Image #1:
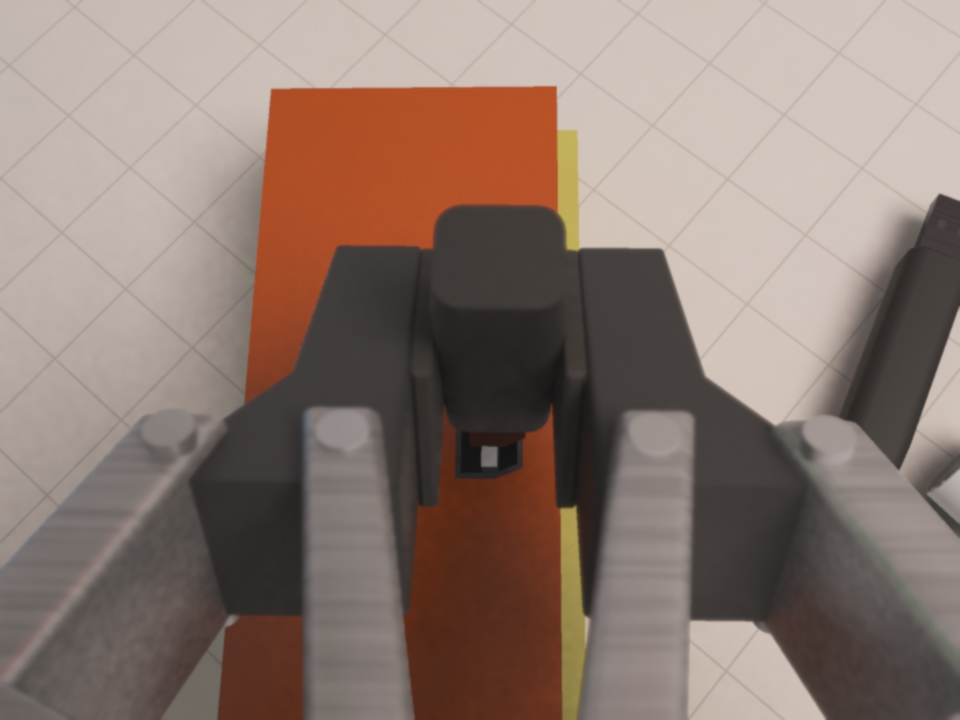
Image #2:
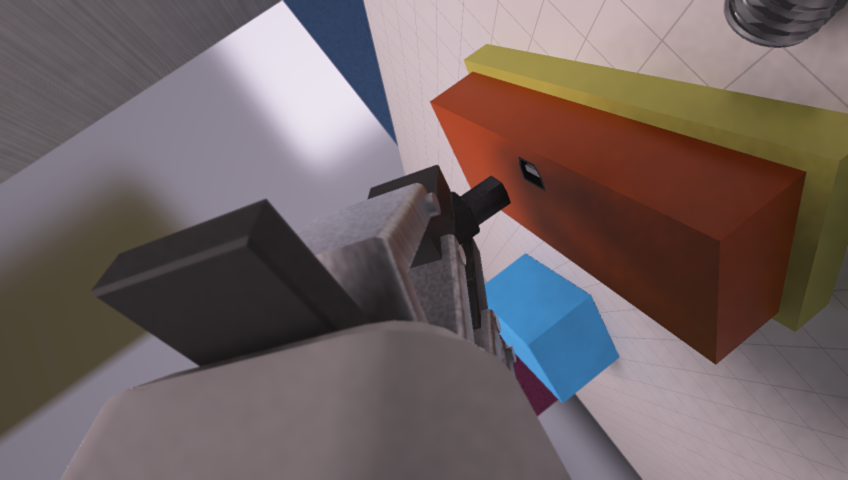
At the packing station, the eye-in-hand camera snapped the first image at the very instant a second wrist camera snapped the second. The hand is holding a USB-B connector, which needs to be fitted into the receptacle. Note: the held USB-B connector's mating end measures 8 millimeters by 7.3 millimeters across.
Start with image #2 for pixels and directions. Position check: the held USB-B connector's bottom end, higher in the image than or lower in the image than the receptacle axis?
Higher

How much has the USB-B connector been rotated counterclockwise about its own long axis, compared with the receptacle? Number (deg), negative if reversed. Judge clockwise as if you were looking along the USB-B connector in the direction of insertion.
0

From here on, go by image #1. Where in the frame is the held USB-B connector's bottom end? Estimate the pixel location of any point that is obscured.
(497, 418)

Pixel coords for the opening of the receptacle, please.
(489, 443)

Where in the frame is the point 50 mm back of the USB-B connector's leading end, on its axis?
(499, 262)

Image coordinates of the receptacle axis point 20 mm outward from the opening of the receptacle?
(484, 404)

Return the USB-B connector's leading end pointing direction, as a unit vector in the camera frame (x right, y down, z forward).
[0.01, 0.33, 0.94]

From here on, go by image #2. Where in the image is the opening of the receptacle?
(530, 173)

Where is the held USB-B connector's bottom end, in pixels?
(500, 188)

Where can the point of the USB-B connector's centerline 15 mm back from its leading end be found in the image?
(458, 216)

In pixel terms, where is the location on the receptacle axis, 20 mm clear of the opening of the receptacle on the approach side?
(476, 212)

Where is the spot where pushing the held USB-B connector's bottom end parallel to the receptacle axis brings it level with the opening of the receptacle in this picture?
(527, 168)

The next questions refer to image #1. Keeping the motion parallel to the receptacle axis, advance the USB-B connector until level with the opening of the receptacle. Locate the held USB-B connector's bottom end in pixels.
(499, 436)
